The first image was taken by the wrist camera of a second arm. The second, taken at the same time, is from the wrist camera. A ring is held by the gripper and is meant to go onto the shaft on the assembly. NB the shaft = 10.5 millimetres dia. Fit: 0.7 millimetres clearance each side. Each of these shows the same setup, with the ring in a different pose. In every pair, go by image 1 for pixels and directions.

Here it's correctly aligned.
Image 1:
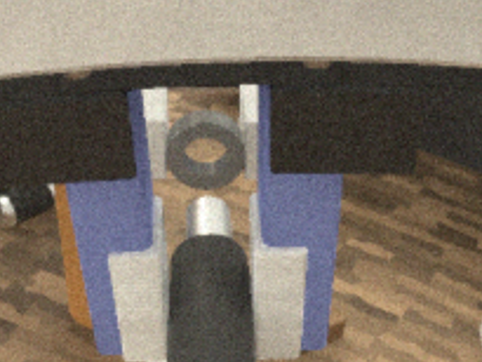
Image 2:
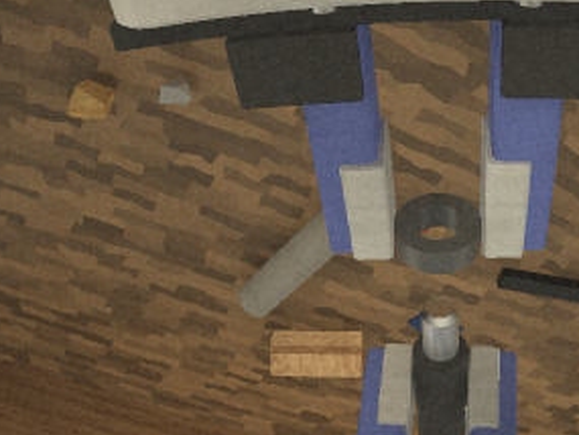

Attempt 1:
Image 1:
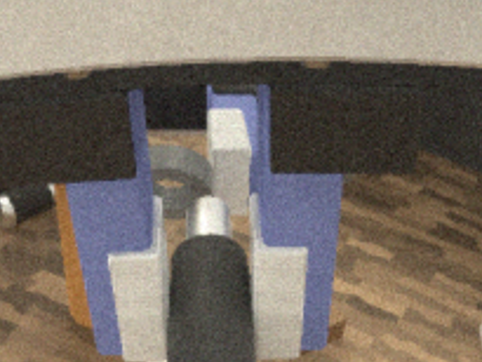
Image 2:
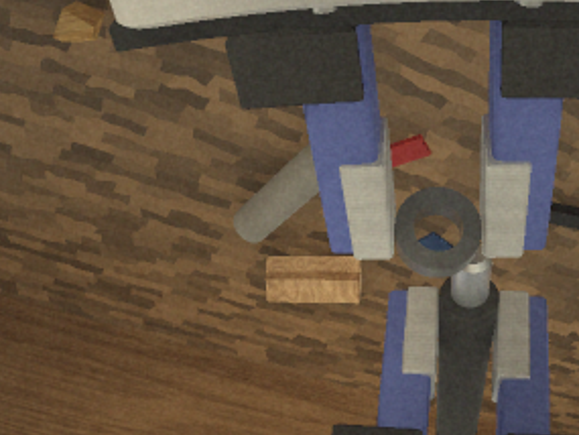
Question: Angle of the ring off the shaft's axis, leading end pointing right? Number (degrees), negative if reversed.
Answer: -3.6

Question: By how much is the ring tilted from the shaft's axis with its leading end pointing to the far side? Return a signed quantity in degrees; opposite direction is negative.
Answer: 18.9

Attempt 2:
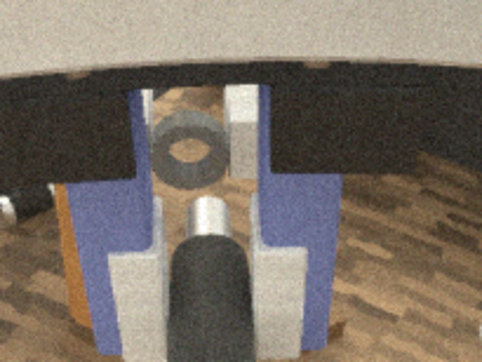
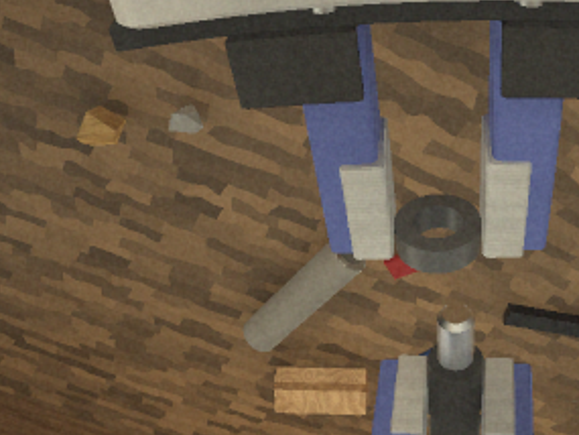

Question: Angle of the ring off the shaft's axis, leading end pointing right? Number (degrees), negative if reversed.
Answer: 1.2

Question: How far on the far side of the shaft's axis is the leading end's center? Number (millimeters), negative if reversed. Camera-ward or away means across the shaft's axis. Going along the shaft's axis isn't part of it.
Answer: 0

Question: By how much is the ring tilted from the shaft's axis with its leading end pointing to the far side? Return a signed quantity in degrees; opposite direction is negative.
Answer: 1.7

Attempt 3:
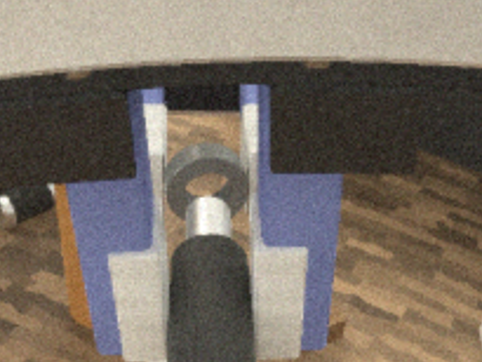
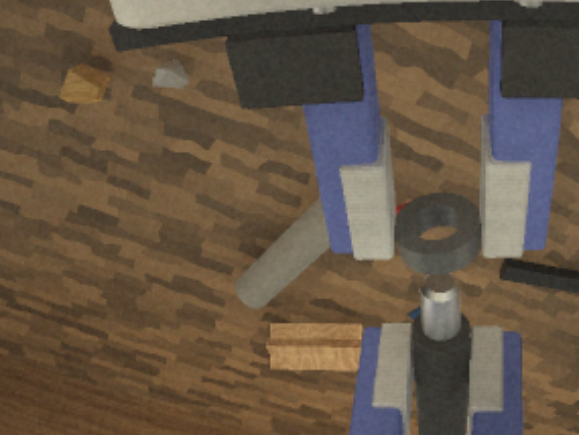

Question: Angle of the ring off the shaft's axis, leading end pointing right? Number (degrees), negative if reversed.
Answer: 7.0

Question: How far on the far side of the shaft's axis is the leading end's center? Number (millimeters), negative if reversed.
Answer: 2

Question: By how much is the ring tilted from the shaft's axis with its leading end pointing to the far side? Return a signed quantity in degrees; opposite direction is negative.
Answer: 0.9

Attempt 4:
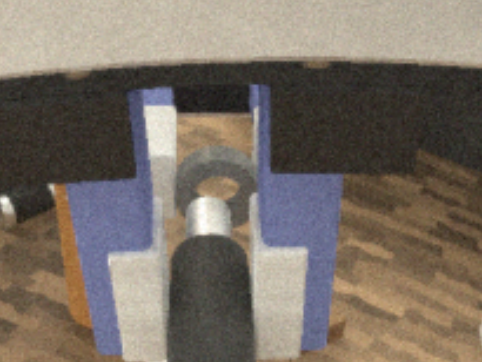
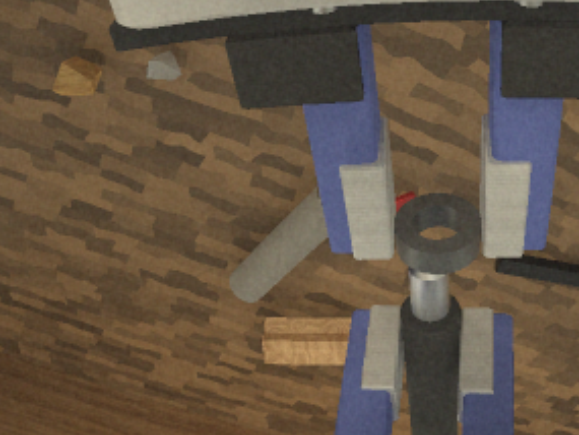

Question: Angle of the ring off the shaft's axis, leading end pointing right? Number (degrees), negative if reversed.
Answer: 0.0

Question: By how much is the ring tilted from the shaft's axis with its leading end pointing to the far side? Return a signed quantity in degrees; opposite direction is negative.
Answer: 0.0
